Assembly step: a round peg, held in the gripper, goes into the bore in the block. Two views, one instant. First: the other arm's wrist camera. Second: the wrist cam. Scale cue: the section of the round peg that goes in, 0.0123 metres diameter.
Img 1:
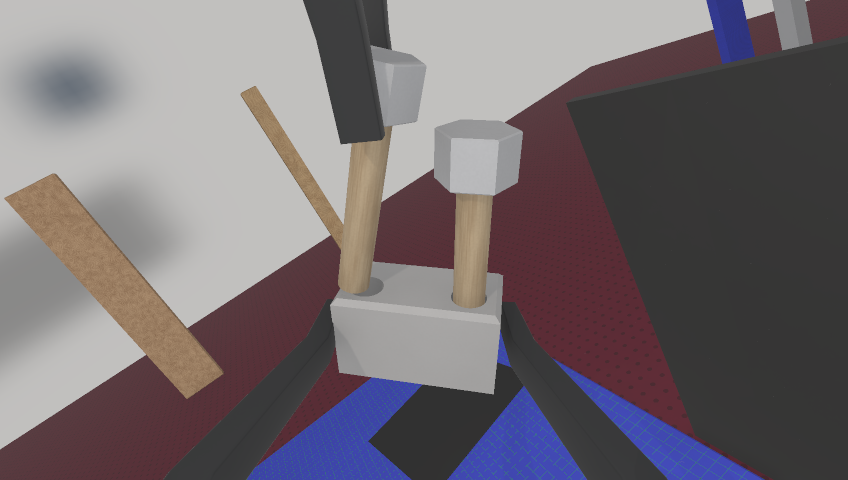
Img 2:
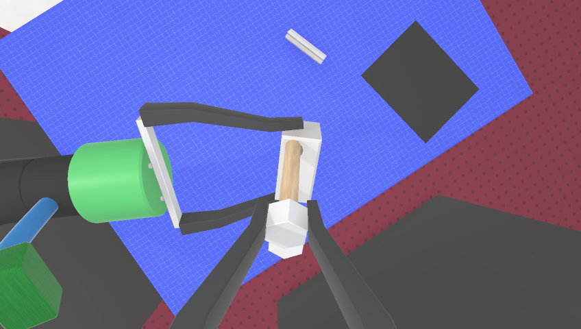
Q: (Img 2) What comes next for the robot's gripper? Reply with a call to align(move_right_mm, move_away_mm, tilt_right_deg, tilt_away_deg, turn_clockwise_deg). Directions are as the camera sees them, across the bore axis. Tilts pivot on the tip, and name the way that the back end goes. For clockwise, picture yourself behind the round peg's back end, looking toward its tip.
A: align(1.3, 4.7, 2, -11, 0)
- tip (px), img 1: [353, 283]
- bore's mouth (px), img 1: [366, 286]
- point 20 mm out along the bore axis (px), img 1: [362, 242]
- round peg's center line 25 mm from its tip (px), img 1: [360, 229]
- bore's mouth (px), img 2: [294, 150]
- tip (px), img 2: [293, 146]
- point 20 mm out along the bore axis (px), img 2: [294, 162]
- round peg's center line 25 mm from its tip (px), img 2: [291, 166]
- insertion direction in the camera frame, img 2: [0.02, -0.51, 0.86]
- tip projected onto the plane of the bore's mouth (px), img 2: [293, 144]
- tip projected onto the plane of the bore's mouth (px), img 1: [354, 287]
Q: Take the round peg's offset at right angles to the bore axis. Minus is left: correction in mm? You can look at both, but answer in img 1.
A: 5 mm
